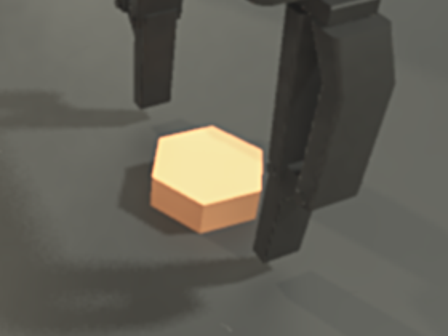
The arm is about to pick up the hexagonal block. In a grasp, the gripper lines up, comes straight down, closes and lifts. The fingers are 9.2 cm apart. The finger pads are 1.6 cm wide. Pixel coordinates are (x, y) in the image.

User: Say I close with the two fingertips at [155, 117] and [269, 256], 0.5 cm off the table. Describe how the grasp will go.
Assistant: It's held firmly, and lifts cleanly.
